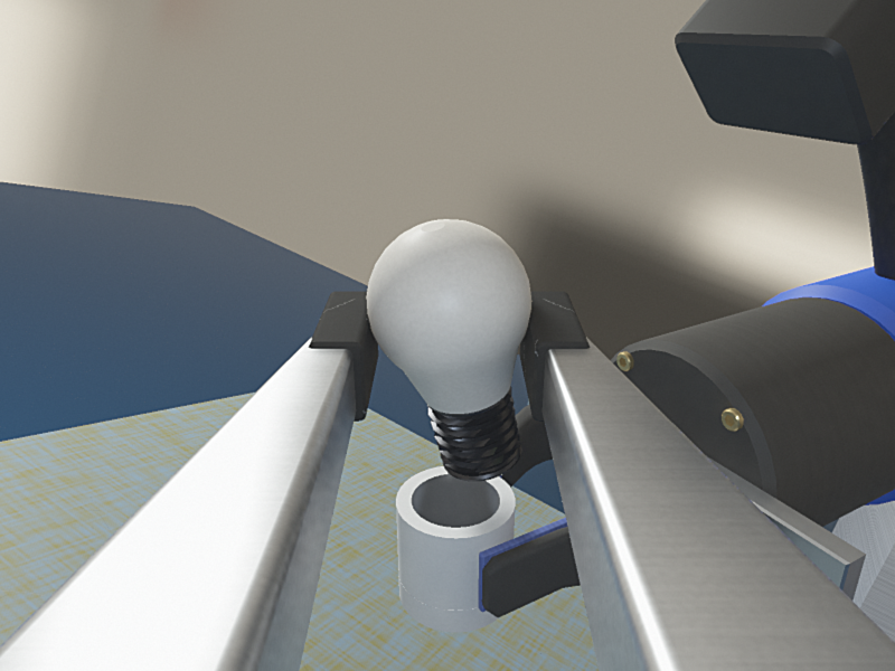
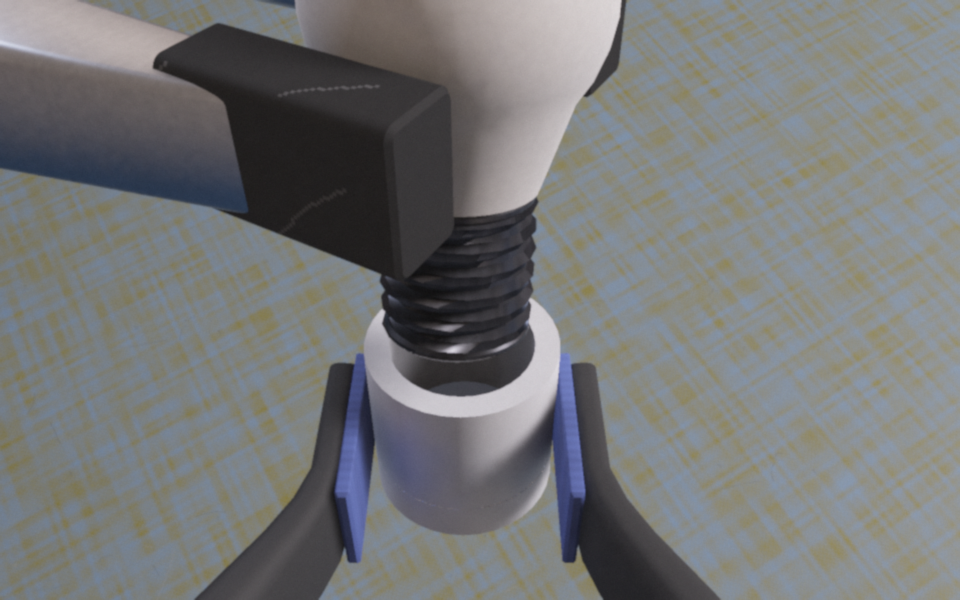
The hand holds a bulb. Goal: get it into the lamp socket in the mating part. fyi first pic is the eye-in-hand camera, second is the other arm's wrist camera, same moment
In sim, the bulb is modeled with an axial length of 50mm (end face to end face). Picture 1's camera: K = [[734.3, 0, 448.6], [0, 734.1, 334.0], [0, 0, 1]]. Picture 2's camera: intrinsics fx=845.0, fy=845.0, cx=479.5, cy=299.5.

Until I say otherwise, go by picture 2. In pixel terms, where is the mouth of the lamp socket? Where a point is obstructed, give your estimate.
(462, 342)

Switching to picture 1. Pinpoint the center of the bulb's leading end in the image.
(481, 456)

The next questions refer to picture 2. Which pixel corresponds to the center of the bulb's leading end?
(456, 324)

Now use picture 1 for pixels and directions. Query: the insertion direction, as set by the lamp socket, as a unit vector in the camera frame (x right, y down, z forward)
[0.00, 0.91, 0.40]

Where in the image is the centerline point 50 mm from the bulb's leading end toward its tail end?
(433, 229)

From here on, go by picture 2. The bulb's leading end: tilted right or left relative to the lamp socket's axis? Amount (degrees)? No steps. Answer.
left, 1 deg

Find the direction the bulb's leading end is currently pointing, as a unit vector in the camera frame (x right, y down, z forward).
[-0.02, 0.87, 0.49]

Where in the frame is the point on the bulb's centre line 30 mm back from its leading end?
(458, 55)

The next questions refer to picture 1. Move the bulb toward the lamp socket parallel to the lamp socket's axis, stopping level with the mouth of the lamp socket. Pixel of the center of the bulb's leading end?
(481, 491)

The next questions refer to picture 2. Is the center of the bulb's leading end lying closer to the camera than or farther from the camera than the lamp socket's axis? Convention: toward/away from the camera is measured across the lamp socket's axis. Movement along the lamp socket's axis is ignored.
closer

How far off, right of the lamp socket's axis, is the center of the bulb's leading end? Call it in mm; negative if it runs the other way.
-0.6

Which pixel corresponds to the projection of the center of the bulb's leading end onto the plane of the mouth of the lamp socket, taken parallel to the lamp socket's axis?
(458, 377)

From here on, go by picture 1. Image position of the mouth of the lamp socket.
(455, 499)

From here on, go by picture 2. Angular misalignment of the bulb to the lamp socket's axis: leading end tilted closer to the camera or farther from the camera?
closer

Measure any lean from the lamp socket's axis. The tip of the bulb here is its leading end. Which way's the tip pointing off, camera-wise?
Toward the camera.

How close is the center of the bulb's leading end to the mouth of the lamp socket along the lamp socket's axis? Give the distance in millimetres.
8.6 mm
